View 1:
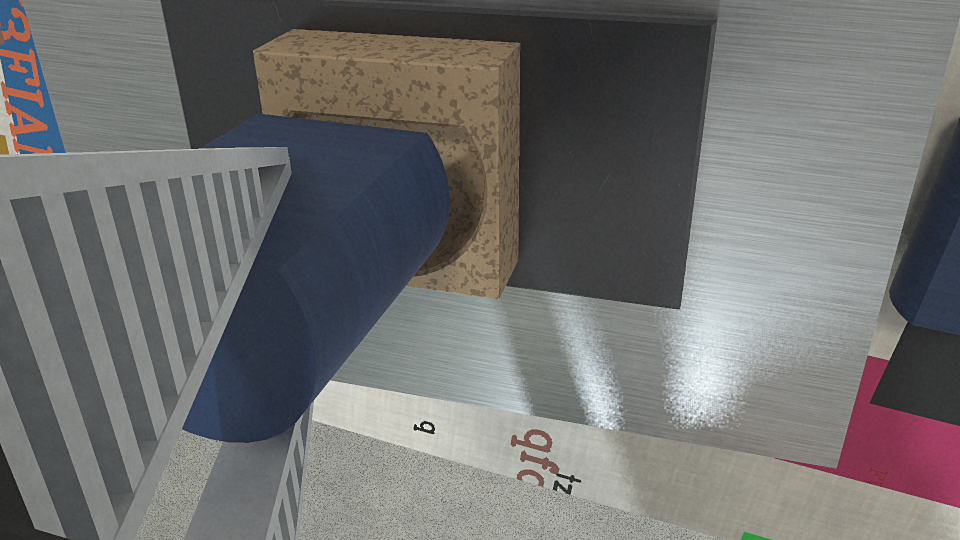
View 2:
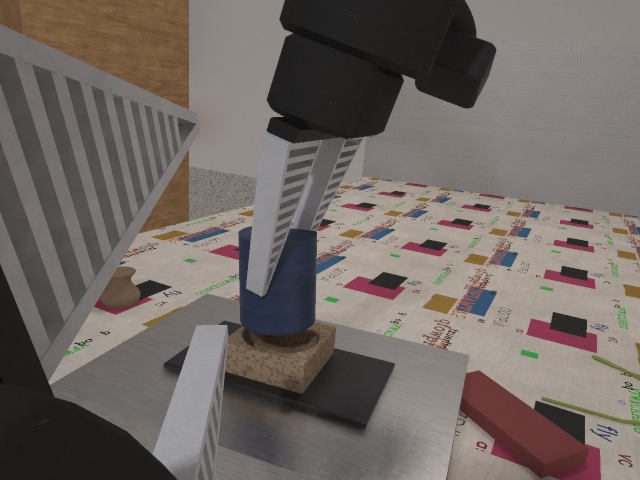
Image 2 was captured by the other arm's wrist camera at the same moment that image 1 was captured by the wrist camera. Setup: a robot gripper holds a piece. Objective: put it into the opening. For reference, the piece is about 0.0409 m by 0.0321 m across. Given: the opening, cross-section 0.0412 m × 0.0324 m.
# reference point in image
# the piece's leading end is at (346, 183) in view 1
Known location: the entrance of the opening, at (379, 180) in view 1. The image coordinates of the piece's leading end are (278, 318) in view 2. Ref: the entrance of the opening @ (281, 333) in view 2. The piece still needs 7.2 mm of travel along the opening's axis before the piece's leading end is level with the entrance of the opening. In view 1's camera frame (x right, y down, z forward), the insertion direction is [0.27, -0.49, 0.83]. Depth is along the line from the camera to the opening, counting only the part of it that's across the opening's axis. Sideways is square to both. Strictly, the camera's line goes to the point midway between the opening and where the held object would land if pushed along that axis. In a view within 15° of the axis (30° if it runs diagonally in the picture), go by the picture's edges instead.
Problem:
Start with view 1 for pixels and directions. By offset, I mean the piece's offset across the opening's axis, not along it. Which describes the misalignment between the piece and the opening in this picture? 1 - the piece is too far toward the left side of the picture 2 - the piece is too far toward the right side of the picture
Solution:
1
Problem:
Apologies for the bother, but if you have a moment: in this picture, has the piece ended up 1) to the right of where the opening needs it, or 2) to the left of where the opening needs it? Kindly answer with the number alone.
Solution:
2
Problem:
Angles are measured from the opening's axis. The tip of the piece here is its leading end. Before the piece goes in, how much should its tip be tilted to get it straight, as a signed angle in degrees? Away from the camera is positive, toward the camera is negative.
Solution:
+2°
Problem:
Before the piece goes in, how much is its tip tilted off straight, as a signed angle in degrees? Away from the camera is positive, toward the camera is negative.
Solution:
-2°
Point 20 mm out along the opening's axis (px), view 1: (336, 227)
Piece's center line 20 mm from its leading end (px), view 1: (290, 231)
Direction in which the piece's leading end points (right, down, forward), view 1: [0.33, -0.48, 0.81]
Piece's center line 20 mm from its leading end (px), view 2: (278, 284)
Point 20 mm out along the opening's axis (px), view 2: (283, 299)
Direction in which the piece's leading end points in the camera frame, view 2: [-0.02, 0.97, 0.26]
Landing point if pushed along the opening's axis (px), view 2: (277, 330)
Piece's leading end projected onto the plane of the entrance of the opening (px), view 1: (361, 167)
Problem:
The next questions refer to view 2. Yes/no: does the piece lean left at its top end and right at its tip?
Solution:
yes
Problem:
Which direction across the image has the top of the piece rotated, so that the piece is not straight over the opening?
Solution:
Left
